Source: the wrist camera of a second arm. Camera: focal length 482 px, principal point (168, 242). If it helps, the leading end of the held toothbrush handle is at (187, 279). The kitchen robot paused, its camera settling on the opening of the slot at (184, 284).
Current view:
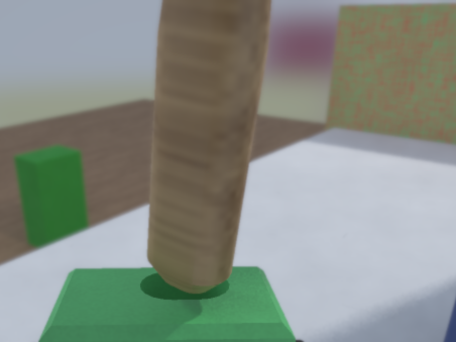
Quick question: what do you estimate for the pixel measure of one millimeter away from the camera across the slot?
2.2

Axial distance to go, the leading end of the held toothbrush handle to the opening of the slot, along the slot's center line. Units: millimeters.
3.4 mm

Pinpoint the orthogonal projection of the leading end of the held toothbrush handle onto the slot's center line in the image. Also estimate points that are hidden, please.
(184, 268)

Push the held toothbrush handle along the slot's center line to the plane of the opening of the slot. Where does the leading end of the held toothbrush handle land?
(187, 295)

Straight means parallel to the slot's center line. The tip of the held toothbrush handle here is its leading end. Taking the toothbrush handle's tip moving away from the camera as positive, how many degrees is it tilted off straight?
11°

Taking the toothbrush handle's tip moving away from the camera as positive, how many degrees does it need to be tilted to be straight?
-11°

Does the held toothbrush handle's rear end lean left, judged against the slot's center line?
no

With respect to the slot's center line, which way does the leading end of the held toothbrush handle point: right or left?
left

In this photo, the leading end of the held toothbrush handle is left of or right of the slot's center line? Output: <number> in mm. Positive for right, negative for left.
+0.5

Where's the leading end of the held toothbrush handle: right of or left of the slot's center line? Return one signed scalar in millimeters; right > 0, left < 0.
+0.5

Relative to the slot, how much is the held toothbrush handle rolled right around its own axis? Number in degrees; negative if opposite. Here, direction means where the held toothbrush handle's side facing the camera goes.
-35

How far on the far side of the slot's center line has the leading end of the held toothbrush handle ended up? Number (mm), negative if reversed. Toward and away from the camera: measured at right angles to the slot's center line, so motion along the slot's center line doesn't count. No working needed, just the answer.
-4.8

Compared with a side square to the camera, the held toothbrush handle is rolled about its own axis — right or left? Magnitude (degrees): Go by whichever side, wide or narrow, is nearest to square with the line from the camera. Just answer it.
left, 29°
